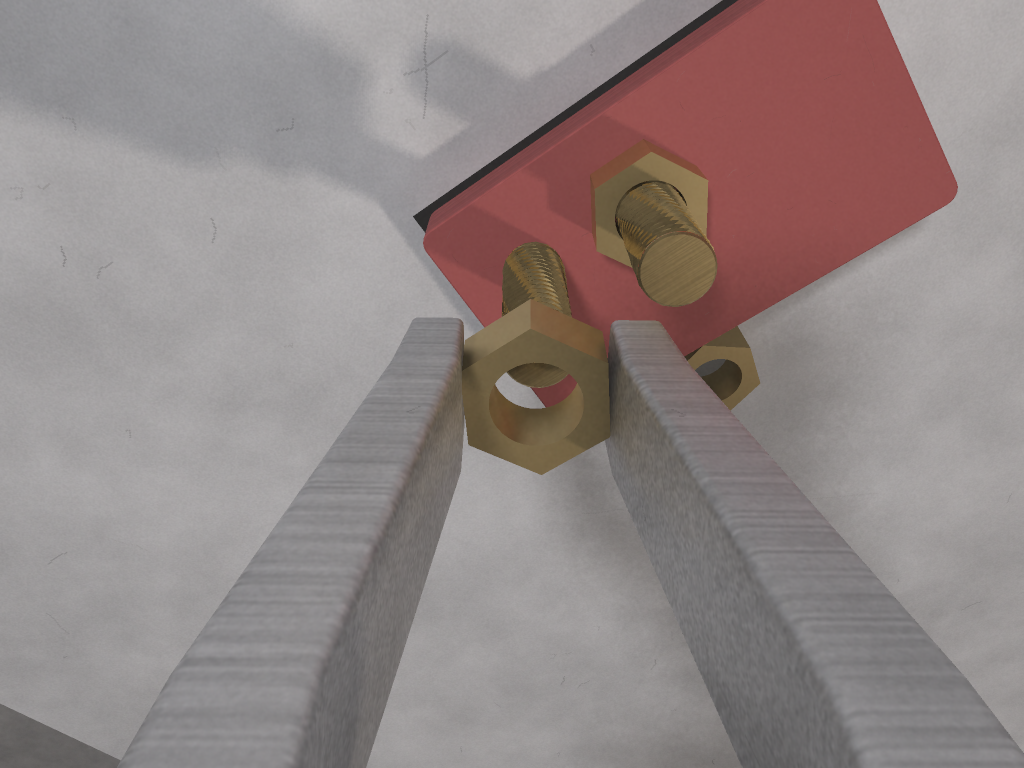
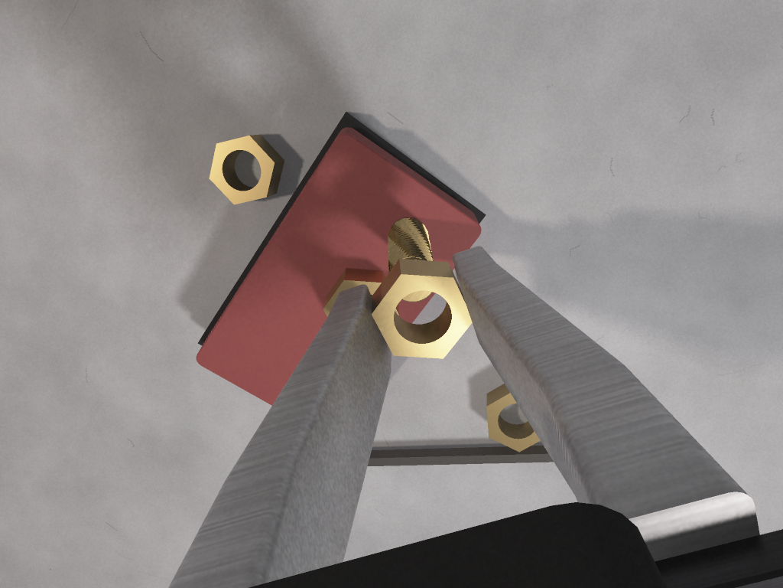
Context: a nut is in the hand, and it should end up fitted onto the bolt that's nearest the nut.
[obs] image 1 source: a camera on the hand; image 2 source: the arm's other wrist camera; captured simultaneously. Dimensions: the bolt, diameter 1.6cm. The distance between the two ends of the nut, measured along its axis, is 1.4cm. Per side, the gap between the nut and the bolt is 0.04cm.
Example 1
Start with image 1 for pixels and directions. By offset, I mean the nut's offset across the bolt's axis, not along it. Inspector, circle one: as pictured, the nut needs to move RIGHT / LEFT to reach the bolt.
Right
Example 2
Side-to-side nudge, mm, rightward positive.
1 mm
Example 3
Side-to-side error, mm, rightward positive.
-1 mm
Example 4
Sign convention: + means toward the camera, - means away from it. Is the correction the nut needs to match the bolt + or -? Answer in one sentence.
The correction is -.
